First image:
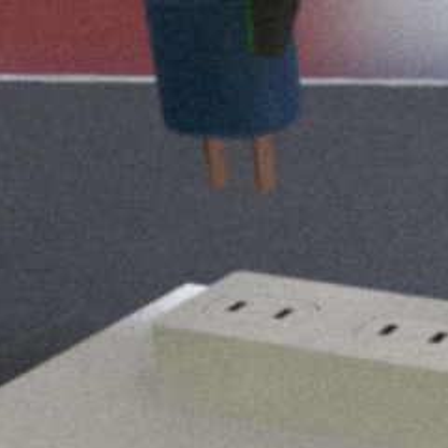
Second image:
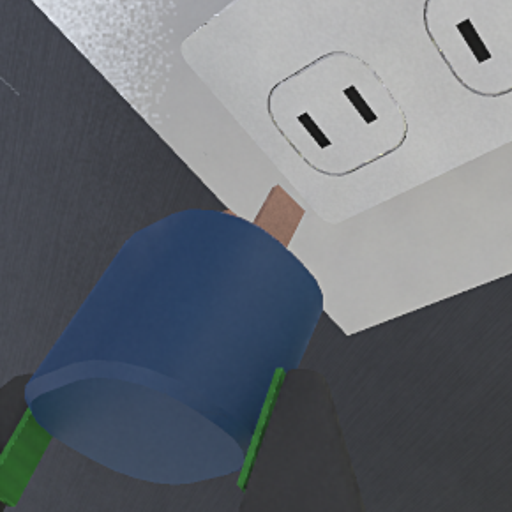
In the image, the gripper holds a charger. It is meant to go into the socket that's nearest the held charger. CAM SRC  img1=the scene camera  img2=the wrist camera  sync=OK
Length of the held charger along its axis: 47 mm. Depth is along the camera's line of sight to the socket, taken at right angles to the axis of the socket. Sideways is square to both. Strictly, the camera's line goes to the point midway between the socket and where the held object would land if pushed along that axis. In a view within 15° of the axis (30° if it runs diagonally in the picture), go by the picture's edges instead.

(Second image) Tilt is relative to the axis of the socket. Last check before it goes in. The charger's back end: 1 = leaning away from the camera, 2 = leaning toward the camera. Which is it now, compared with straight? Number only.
1
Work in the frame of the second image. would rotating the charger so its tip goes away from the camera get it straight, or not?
yes
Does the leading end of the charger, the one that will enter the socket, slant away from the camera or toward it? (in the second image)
toward
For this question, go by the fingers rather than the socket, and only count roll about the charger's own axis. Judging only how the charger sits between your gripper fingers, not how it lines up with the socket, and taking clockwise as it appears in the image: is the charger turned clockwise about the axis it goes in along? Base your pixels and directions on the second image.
No
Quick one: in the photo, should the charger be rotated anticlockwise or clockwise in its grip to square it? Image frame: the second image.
It should be rotated clockwise in its grip.
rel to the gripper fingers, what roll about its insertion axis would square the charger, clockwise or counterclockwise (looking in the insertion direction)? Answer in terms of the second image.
clockwise
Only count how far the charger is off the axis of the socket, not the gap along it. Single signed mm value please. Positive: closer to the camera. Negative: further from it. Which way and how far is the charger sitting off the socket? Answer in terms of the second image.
-3.2
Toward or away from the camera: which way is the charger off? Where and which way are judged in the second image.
Away from the camera
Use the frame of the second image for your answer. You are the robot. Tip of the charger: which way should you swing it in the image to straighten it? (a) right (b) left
a
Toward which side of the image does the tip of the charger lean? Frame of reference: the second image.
Left
